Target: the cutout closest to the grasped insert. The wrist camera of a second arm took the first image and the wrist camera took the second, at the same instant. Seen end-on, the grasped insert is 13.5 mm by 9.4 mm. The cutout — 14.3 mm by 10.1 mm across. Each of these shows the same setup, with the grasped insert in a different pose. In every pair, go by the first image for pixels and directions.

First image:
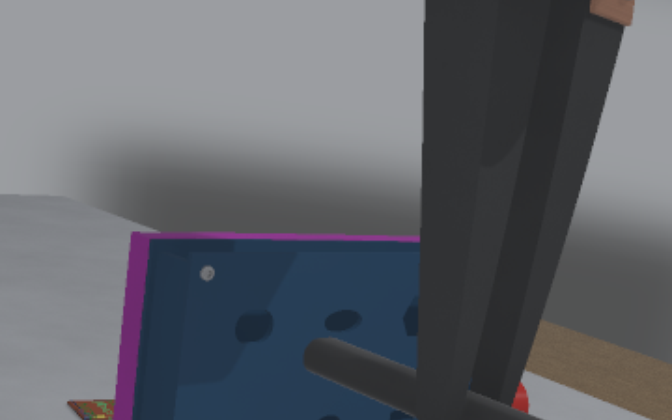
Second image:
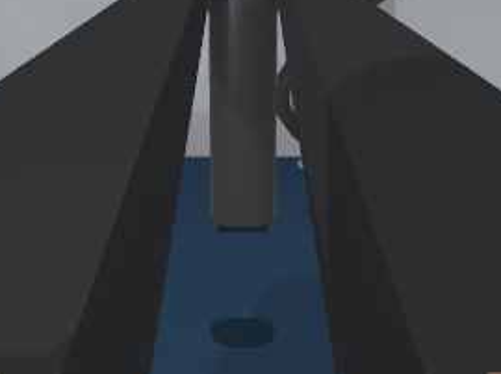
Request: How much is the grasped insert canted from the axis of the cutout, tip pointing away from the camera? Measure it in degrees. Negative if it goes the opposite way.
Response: 0
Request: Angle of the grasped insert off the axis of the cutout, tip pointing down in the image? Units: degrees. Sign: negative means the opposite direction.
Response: 0
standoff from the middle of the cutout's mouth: 28.9 mm

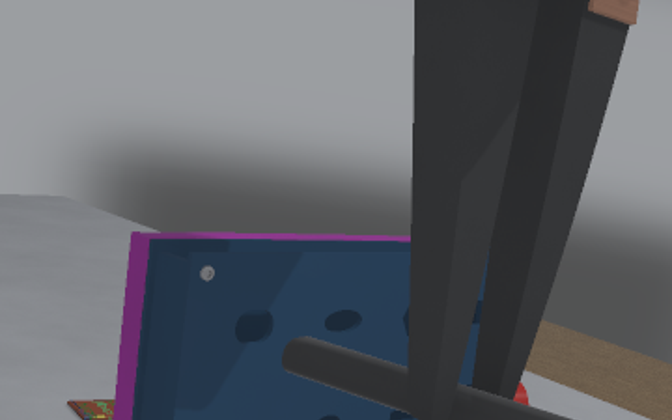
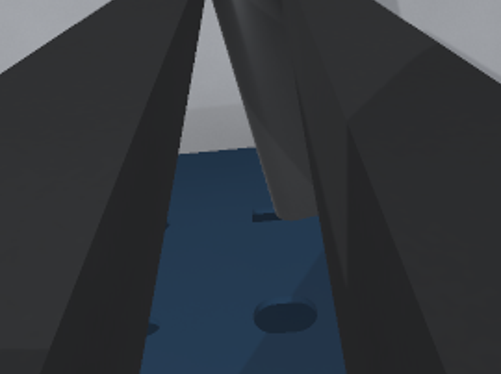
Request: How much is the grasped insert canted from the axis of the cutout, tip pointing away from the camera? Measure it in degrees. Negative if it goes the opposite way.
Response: -9
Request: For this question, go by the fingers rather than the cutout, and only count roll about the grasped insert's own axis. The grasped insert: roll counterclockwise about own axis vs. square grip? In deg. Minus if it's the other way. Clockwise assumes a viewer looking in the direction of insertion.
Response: 0
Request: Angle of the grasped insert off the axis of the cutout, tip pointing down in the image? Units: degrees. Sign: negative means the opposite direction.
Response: 4
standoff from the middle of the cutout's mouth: 27.1 mm

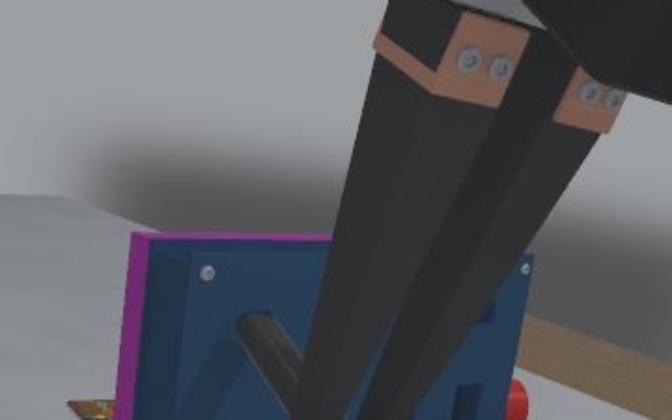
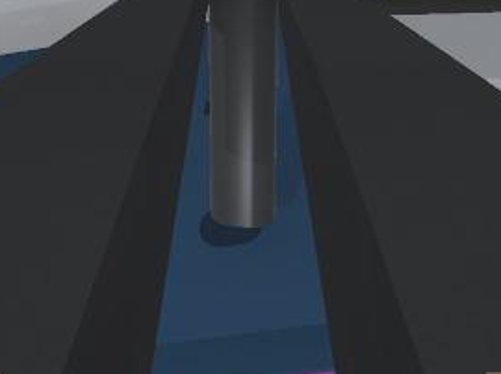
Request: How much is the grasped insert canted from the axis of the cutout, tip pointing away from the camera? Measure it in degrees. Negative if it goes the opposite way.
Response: 3
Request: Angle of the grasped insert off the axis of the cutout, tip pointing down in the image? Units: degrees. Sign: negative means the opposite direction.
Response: -23
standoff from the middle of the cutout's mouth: 4.8 mm
